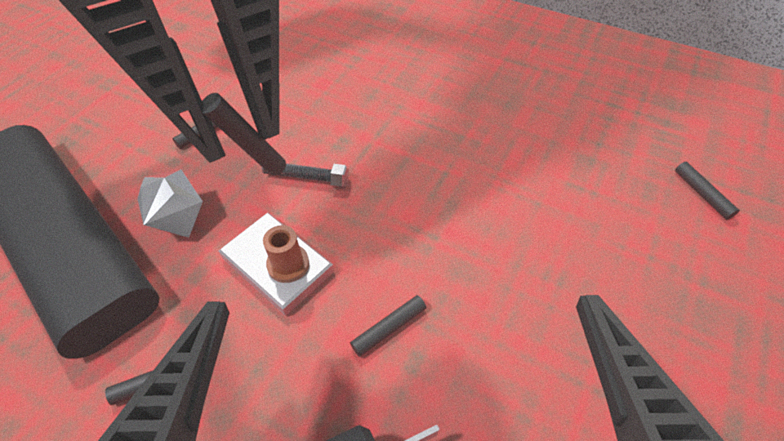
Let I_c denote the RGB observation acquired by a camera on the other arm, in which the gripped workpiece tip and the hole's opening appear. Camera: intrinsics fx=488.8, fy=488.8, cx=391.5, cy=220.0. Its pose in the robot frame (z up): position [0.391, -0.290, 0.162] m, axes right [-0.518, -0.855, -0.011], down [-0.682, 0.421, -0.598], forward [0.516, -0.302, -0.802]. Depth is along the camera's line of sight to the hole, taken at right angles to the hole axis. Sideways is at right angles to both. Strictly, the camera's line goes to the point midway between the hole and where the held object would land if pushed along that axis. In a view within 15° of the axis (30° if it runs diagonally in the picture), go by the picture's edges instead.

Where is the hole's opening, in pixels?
(279, 238)
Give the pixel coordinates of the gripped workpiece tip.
(277, 166)
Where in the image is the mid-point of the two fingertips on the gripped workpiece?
(242, 145)
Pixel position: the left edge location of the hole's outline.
(270, 241)
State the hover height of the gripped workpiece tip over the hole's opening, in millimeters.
35 mm
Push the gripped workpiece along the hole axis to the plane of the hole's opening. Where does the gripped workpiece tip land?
(297, 236)
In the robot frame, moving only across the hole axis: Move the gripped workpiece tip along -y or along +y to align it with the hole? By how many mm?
+y, 6 mm
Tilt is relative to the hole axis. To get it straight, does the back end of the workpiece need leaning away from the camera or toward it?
Away from the camera
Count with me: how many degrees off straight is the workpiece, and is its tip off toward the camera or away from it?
2 degrees, away from the camera.
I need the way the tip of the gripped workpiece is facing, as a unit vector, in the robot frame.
[-0.04, -0.37, -0.93]
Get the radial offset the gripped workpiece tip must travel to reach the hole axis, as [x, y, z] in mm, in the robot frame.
[2.4, 5.6, 0.0]
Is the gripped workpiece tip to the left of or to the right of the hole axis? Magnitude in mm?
Right, 6 mm
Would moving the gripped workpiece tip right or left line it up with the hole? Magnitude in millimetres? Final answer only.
Left, 6 mm
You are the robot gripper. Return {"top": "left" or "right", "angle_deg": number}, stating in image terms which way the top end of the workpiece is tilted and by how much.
{"top": "left", "angle_deg": 22}
